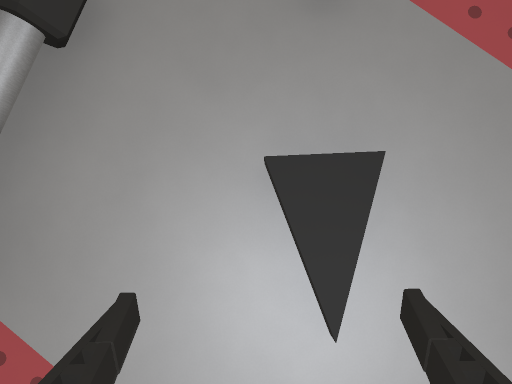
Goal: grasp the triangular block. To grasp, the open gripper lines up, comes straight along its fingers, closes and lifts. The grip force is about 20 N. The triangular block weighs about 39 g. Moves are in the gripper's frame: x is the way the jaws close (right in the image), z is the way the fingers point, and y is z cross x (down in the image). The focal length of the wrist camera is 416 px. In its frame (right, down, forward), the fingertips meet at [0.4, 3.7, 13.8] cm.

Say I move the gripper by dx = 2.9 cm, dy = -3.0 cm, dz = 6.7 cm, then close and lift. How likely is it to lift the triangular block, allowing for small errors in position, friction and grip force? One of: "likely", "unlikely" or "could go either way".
unlikely

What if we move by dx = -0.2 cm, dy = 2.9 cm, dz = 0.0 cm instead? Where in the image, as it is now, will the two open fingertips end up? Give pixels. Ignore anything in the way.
[143, 370] and [385, 368]

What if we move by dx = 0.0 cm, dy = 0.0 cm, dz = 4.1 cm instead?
[164, 243] and [370, 240]

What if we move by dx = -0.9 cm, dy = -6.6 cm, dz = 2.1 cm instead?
[99, 96] and [375, 90]

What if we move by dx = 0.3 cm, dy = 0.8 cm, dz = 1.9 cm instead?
[162, 290] and [391, 287]
